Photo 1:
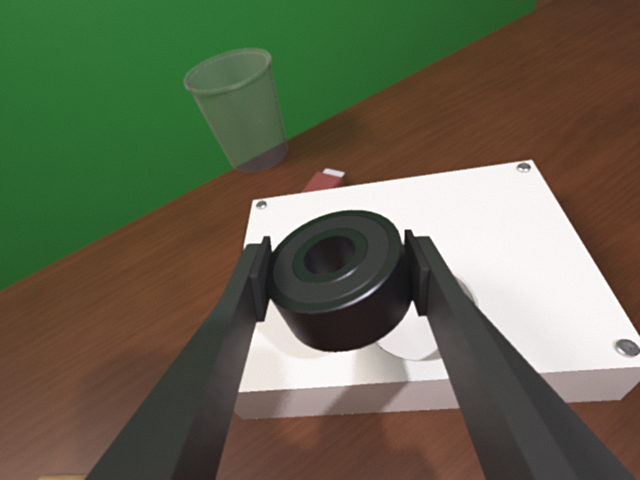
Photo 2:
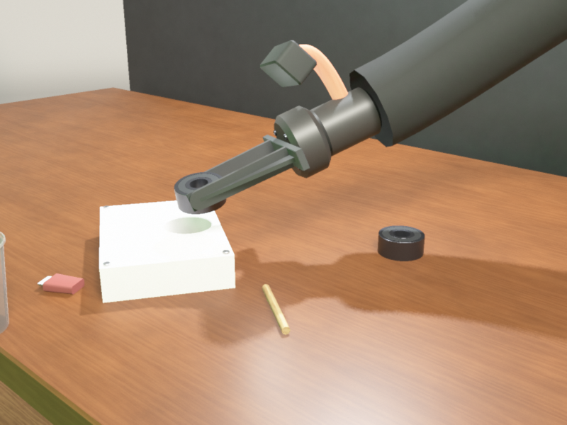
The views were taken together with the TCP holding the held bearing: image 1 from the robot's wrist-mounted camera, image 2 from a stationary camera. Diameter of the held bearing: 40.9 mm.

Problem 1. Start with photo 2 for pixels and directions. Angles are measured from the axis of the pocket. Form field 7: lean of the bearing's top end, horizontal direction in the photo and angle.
Left, 6.9°

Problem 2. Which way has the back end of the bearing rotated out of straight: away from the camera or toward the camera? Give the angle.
Toward the camera, 9.4°

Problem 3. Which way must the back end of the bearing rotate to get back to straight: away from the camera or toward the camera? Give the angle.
Away from the camera, 9.4°

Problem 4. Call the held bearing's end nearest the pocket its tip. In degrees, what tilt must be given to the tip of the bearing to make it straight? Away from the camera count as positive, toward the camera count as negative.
-9.4°

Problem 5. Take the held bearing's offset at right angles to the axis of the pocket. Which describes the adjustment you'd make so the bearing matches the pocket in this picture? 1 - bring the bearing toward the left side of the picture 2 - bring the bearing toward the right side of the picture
1

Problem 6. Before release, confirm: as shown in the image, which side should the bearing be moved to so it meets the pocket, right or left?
Left

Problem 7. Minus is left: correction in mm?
-13 mm

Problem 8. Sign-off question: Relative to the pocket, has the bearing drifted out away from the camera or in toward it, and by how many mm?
In toward the camera, 21 mm
